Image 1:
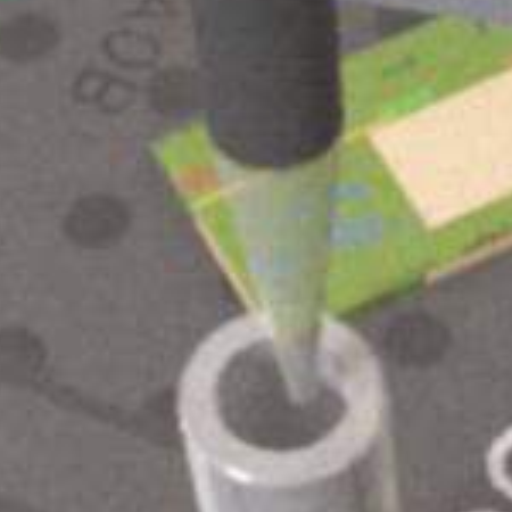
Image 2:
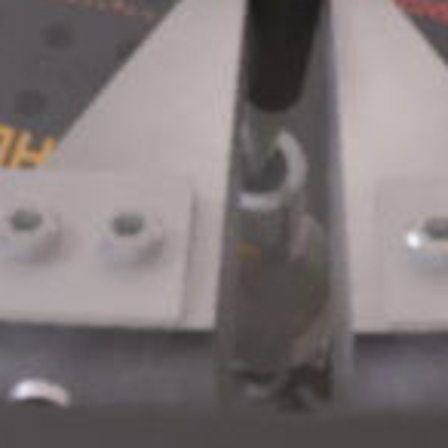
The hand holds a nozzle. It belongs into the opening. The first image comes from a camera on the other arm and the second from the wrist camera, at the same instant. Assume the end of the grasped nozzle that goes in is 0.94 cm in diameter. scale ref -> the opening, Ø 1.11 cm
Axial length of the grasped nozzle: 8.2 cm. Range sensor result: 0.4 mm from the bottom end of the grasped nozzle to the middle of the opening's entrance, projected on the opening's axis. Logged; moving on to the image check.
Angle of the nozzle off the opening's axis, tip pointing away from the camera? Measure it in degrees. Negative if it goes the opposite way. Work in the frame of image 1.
-5
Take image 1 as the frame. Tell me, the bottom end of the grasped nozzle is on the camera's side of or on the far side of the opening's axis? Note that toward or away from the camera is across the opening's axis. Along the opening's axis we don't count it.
Camera's side
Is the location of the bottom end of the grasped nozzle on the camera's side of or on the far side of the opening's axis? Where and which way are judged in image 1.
Camera's side
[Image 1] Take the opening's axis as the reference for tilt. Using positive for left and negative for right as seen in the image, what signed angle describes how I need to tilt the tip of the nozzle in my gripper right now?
-2°
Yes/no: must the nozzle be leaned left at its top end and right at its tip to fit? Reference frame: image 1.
yes
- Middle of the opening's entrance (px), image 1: [282, 393]
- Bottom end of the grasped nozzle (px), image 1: [303, 395]
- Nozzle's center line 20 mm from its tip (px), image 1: [285, 225]
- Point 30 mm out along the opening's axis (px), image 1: [245, 156]
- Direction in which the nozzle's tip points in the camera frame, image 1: [0.00, 0.50, 0.86]
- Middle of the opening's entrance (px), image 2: [257, 165]
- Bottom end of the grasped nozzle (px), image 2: [255, 173]
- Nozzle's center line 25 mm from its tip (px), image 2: [268, 102]
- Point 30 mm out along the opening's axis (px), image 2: [254, 77]
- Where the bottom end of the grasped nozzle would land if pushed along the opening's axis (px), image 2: [255, 175]
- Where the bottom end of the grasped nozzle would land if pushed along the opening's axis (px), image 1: [303, 398]
